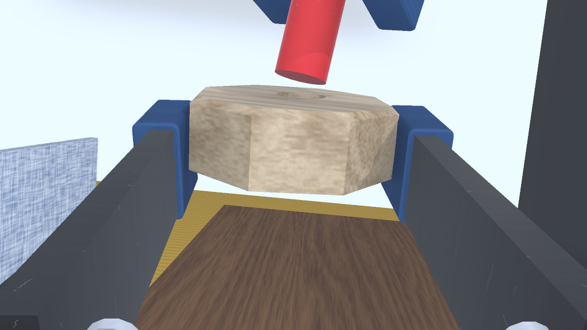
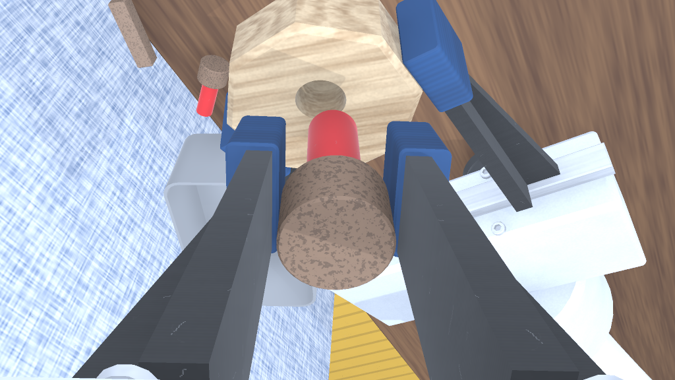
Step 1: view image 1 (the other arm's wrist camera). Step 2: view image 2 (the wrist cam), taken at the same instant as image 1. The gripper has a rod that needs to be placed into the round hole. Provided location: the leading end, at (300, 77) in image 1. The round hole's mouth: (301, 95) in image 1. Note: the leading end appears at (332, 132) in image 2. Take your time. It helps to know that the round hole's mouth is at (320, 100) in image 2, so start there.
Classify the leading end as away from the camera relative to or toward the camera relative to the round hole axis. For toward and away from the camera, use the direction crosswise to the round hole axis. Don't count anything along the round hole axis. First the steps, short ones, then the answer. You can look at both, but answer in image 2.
Image 2: leading end at (332, 132), round hole at (320, 100)
Image 1: leading end at (300, 77), round hole at (301, 95)
Let g be the gap along the axis, d the offset away from image 2's camera, and s the offset to the right in image 2
s ≈ 3.2 mm
In image 2 it looks 7.9 mm out along the axis: 0.66 g + 0.75 d - 0.01 s = 7.9
In image 1 it looks 4.1 mm out along the axis: 0.99 g - 0.1 d - 0.06 s = 4.1
Solving: g = 5.0 mm, d = 6.2 mm
So: Away
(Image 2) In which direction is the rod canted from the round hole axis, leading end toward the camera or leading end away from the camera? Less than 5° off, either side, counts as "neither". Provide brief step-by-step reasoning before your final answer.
Leading end at (332, 132)
30 mm back along its center line: (334, 198)
If it were straight, that would be at (332, 227)
The difference has a component of 24.8 px toward the camera
At about 2.85 px/mm, that's 24.8 / 2.85 = 8.7 mm
Its tail end leans asin(8.7 / 30) = 17° that way, so its leading end points away from the camera
So: Away
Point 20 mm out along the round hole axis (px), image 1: (306, 13)
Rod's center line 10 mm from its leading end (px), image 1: (310, 36)
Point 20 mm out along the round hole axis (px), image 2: (319, 158)
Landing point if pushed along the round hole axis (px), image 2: (332, 119)
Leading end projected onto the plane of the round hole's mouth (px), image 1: (298, 98)
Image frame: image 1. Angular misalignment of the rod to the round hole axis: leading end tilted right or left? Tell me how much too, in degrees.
9° left
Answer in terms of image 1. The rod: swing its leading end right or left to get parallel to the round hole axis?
Right
